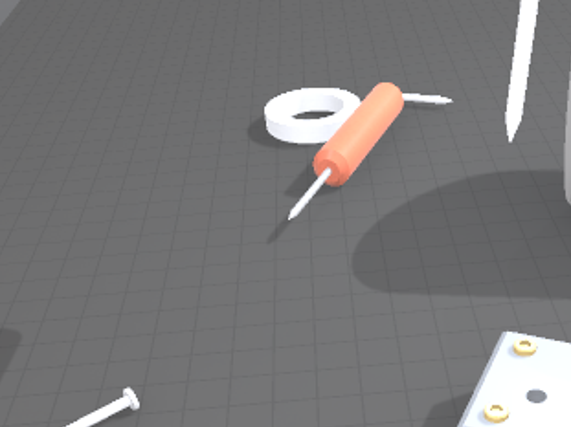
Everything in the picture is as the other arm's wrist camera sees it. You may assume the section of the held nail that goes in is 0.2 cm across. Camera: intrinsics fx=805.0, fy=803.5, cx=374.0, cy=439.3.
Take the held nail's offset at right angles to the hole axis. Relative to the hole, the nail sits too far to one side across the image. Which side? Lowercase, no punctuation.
left
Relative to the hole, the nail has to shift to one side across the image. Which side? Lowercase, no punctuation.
right
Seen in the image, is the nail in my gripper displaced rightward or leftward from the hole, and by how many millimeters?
Leftward, 7 mm
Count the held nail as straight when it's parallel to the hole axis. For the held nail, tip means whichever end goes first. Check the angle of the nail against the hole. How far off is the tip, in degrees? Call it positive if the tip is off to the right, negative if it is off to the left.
-4°
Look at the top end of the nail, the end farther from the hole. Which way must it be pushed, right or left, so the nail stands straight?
Left
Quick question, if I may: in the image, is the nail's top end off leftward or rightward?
It is off 4° rightward.
